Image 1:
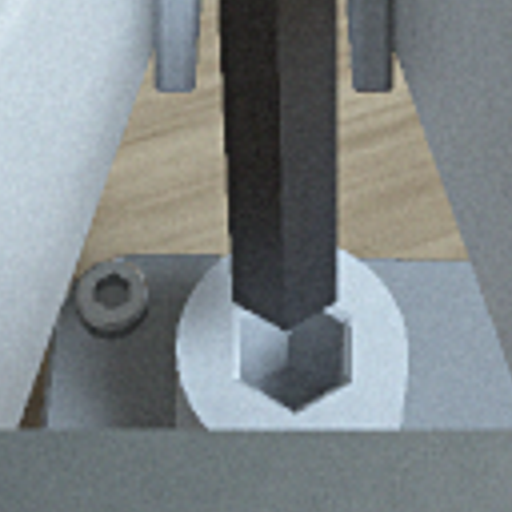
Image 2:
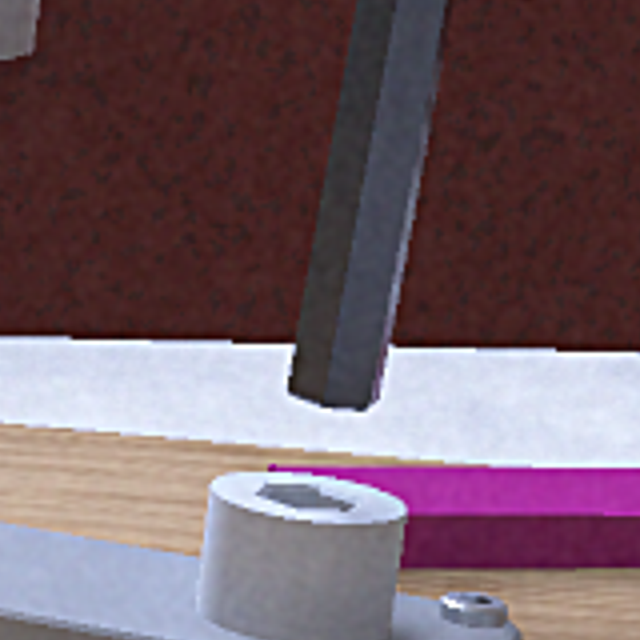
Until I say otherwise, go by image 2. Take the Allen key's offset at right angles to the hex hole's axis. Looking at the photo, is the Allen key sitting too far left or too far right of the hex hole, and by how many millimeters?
Too far right, 1.1 mm

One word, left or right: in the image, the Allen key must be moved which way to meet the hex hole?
left

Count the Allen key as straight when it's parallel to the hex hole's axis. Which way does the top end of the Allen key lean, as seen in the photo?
Right

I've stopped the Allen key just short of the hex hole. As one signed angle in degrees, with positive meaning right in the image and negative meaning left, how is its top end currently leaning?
2.9°

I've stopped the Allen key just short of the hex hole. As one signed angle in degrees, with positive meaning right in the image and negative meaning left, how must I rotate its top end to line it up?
-2.9°
